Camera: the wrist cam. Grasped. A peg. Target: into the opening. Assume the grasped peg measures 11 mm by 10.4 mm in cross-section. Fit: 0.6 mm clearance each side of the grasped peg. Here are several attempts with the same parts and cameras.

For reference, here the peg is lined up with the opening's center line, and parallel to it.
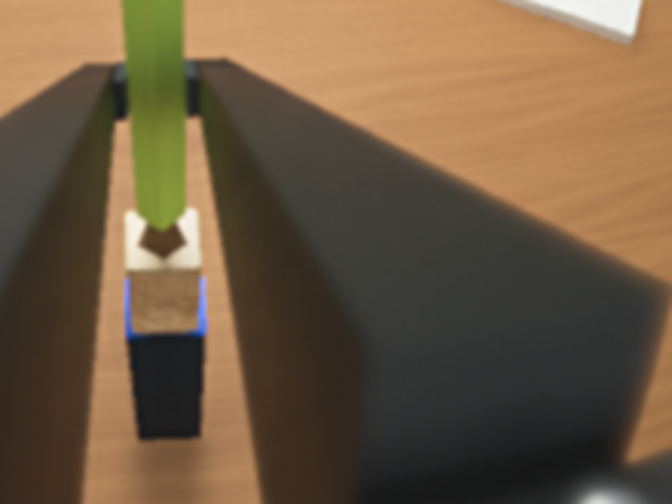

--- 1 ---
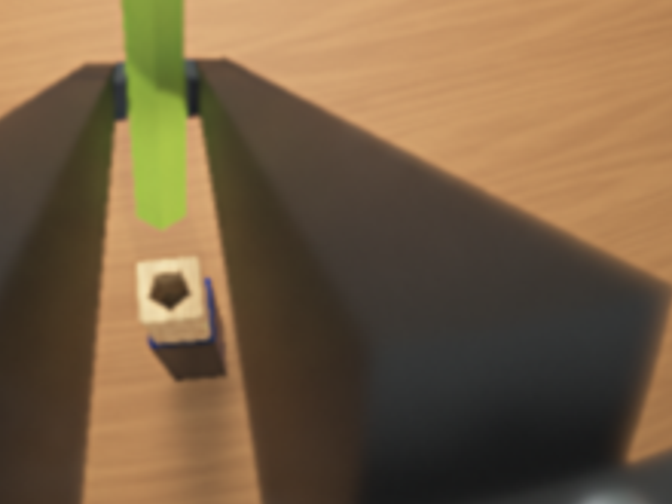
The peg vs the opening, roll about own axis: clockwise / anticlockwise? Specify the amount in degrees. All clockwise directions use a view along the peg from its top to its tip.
0.0°
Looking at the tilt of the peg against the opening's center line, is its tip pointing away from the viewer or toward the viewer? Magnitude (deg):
Toward, 15.5°
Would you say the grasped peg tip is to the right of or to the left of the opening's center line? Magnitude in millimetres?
Right, 5.7 mm
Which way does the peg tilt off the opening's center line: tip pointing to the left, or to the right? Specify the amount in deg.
Left, 12.2°
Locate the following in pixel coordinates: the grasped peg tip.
(161,211)
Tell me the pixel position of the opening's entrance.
(169,289)
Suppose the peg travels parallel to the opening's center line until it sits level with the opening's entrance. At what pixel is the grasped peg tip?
(183,271)

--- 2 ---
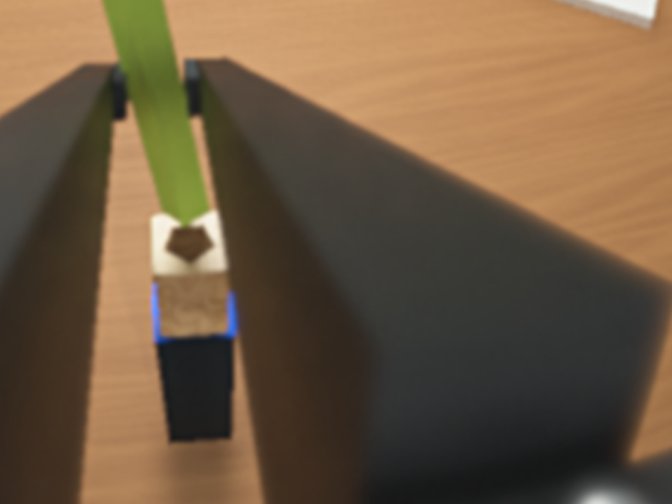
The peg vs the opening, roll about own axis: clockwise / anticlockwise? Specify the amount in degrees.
Clockwise, 10.1°
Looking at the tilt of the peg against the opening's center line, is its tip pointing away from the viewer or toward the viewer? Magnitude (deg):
Away, 0.5°
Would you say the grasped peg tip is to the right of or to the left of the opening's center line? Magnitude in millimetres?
Right, 0.2 mm
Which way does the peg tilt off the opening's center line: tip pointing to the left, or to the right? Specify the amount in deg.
Right, 6.6°
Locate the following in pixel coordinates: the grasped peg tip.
(187,208)
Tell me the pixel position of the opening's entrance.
(188,242)
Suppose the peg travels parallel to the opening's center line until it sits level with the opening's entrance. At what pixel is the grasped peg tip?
(189,235)

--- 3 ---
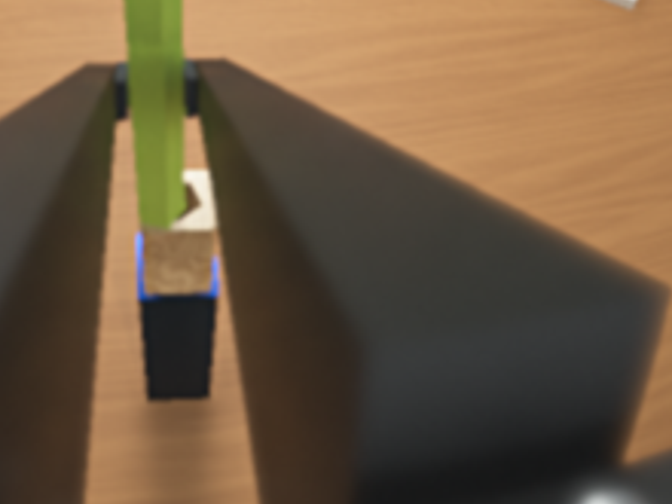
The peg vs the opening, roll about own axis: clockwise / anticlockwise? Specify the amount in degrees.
Anticlockwise, 18.3°
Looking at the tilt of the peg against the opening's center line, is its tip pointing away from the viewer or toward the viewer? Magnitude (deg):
Toward, 3.3°
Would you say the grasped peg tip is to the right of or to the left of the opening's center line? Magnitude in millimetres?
Left, 3.8 mm
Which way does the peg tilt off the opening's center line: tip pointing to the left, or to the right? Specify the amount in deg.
Right, 0.3°
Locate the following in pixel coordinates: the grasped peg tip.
(159,211)
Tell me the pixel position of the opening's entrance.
(176,200)
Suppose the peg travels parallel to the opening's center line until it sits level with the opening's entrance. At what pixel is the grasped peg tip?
(159,221)

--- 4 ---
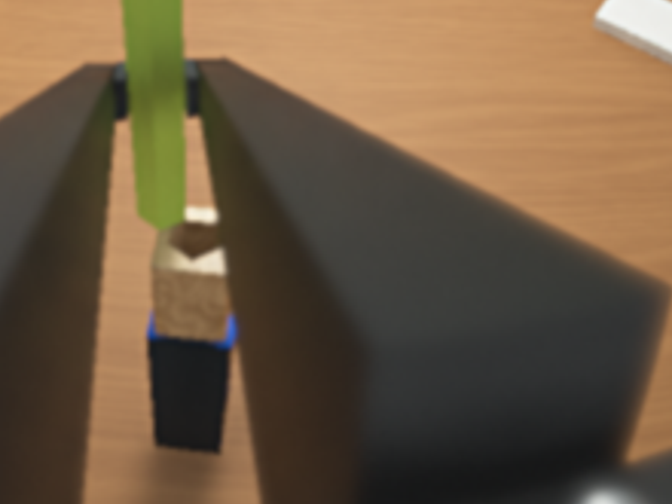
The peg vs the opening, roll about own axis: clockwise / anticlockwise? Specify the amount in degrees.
Anticlockwise, 1.5°
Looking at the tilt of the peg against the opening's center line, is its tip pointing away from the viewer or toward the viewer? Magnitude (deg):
Toward, 0.4°
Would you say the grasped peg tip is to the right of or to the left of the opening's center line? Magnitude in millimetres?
Left, 7.2 mm
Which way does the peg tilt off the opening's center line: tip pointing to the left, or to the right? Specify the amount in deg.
Right, 0.1°
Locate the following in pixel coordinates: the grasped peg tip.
(162,212)
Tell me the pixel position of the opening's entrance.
(195,238)
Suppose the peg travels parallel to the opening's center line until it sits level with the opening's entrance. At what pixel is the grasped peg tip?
(162,213)

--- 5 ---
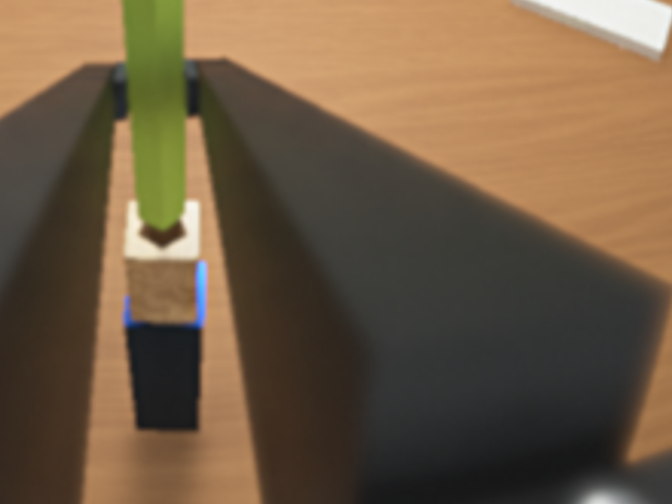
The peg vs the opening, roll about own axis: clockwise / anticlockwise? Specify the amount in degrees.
Anticlockwise, 9.3°
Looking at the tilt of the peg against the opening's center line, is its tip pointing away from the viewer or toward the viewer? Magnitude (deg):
0.0°
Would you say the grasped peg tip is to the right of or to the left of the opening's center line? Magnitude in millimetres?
Left, 0.3 mm
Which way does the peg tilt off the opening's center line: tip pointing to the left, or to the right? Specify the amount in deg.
0.0°
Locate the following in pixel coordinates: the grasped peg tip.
(160,211)
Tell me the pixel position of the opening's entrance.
(162,228)
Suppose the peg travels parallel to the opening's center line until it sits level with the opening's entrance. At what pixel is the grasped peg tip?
(161,239)
